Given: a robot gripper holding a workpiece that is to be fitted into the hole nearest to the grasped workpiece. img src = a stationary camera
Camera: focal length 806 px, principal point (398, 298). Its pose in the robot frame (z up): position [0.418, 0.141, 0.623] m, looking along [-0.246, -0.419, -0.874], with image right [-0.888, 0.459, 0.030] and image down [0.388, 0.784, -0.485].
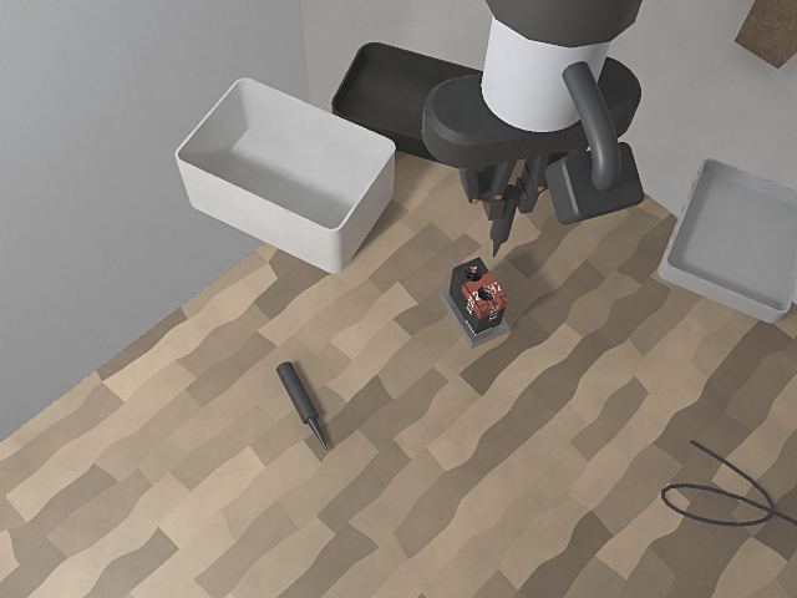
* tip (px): (493, 256)
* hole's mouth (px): (486, 293)
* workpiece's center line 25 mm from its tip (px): (498, 238)
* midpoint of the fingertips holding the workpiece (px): (506, 206)
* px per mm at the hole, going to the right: 1.2
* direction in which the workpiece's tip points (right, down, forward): [-0.03, 0.49, 0.87]
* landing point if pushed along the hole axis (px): (485, 290)
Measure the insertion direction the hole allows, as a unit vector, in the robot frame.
[0.00, 0.00, -1.00]
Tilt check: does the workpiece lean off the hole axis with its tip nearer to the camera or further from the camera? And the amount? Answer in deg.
0.0°
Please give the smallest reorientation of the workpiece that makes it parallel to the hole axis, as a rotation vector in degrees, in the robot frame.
[0, 0, 0]
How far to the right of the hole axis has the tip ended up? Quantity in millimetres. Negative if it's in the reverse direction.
-1
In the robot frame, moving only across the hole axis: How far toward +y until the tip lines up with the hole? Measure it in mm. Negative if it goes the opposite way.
3
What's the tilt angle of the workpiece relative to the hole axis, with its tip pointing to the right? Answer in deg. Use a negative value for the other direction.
0.0
